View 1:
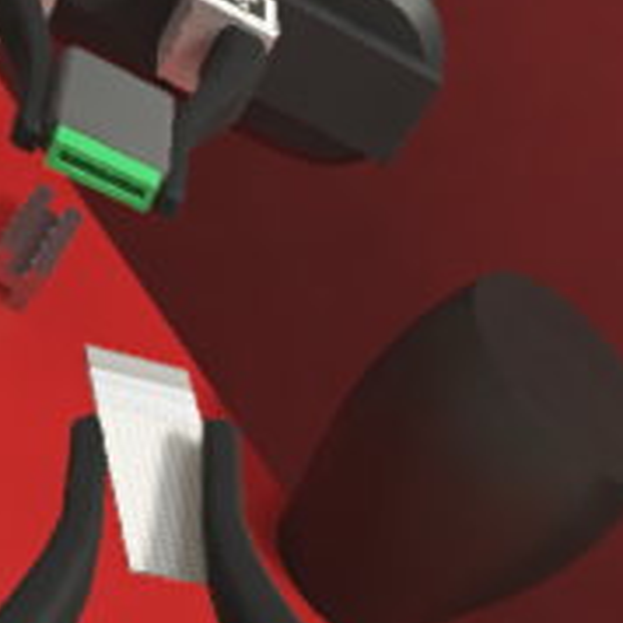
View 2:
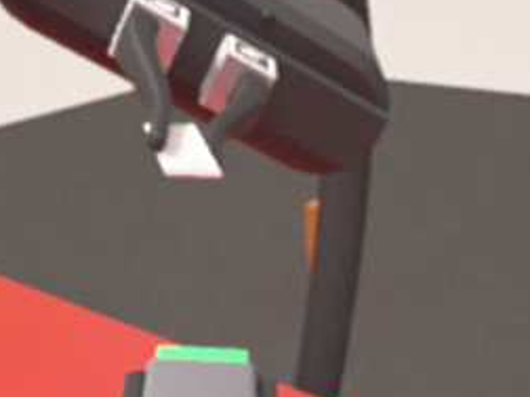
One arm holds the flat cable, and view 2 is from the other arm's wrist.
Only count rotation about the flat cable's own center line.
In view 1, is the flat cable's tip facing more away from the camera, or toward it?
away

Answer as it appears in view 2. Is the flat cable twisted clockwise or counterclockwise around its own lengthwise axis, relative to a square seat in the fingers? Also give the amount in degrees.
counterclockwise, 23 degrees

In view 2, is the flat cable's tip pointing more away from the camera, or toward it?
toward

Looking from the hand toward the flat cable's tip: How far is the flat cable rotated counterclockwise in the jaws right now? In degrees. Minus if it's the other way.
-23

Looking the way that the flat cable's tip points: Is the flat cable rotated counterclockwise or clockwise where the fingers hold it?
clockwise

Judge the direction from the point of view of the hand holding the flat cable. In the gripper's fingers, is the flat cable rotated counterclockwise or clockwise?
clockwise
